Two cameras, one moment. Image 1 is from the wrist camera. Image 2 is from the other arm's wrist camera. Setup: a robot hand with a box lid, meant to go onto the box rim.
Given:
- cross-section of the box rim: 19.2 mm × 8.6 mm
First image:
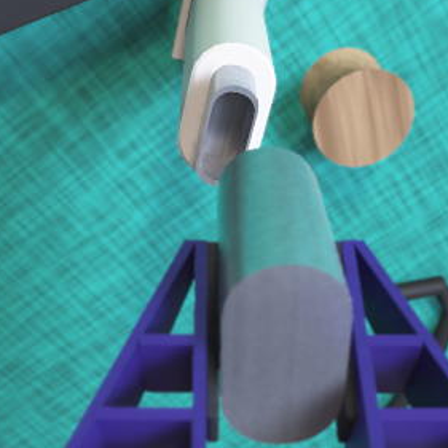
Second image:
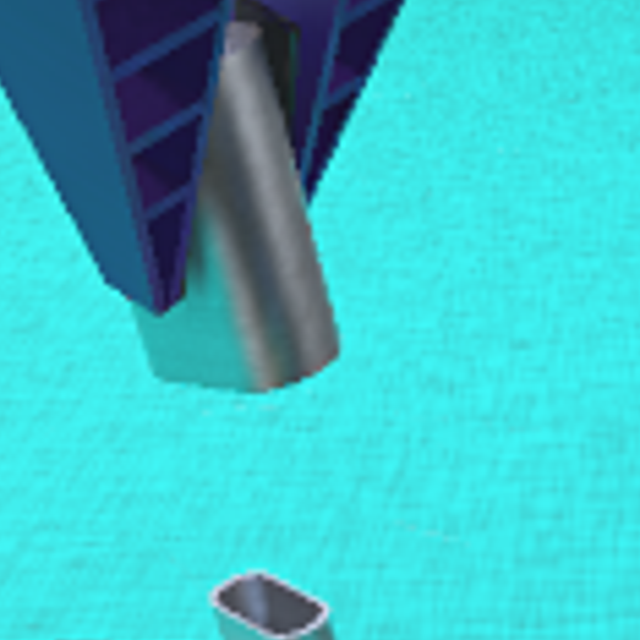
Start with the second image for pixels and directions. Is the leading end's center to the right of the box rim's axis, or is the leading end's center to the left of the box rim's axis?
Right
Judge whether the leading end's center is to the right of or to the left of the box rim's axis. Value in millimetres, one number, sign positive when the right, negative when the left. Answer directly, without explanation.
5
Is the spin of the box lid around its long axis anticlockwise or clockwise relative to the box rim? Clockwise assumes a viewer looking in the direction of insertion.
Anticlockwise
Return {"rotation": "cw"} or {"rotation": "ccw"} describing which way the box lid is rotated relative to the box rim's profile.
{"rotation": "ccw"}
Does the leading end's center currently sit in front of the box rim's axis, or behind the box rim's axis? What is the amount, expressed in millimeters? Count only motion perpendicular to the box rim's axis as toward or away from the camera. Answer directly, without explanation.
Behind, 2 mm
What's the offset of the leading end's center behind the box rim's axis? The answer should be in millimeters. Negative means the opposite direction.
2
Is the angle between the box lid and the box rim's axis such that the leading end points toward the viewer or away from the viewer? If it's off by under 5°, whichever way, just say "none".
none
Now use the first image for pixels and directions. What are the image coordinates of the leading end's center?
(265, 226)
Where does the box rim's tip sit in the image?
(226, 137)
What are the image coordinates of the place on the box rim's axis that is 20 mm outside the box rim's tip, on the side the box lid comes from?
(228, 187)
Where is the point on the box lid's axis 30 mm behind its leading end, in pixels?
(281, 337)
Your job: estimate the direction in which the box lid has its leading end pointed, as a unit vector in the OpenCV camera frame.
[0.00, -0.54, 0.84]
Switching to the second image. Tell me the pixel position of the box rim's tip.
(268, 604)
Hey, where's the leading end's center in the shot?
(245, 359)
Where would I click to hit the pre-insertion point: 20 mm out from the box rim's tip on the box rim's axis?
(225, 456)
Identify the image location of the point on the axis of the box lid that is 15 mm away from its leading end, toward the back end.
(208, 231)
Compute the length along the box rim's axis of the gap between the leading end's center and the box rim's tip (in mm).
30 mm
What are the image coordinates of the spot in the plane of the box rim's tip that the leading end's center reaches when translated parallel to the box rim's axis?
(307, 584)
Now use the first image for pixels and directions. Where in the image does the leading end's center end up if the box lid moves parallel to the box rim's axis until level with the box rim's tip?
(256, 146)
